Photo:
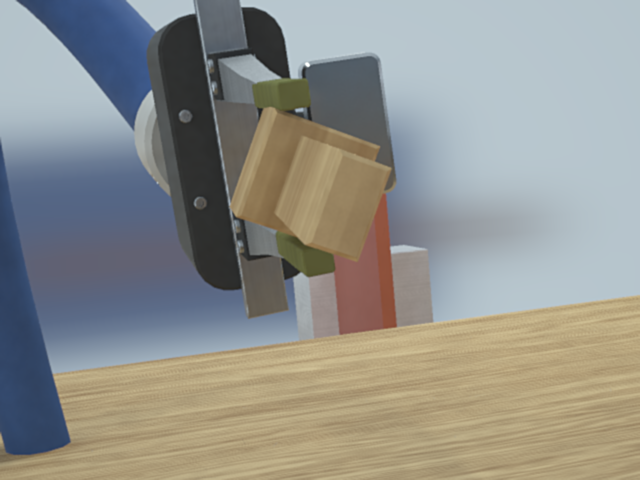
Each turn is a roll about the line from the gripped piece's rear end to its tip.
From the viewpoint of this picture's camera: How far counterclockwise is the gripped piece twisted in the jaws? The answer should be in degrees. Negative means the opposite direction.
-28
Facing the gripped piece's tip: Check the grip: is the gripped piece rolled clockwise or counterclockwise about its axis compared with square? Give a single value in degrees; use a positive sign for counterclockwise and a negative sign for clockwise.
-28
